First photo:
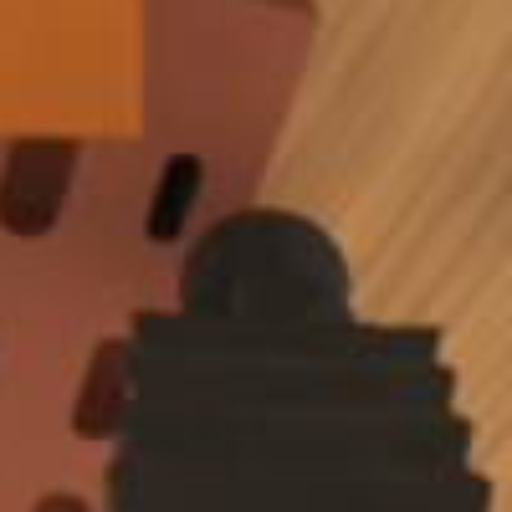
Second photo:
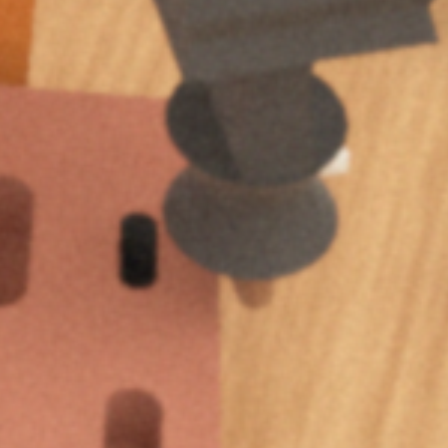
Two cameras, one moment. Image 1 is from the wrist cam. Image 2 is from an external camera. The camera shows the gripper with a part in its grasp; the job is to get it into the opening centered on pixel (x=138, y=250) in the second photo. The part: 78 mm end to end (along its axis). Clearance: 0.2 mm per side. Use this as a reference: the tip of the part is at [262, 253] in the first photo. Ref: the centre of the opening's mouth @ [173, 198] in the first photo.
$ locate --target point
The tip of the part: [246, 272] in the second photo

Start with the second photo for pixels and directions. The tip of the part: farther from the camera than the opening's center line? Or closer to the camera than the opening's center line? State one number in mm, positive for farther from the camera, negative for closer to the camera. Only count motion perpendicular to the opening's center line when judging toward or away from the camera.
-2
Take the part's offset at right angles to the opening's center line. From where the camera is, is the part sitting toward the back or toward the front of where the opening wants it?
front
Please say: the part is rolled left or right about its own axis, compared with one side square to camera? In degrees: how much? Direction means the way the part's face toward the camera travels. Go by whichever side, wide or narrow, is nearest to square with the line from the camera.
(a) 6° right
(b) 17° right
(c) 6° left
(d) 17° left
b
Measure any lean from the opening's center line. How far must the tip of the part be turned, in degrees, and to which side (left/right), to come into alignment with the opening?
5 degrees, left
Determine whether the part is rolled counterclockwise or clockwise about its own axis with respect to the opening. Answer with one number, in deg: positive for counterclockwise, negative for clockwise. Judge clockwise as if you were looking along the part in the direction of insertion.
+14
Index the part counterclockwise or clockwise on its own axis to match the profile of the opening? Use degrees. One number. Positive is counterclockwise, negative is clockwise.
-14
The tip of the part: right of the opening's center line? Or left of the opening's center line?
right
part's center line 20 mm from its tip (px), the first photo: [266, 335]
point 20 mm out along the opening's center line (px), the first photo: [179, 281]
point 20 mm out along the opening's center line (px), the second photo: [156, 125]
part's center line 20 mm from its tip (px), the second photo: [254, 144]
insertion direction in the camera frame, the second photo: [0.00, 0.66, 0.75]
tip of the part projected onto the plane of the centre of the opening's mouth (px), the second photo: [244, 281]
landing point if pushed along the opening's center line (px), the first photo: [261, 248]
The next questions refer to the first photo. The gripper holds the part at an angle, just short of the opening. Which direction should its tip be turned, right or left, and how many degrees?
Left, 4 degrees
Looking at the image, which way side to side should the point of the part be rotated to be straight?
Left
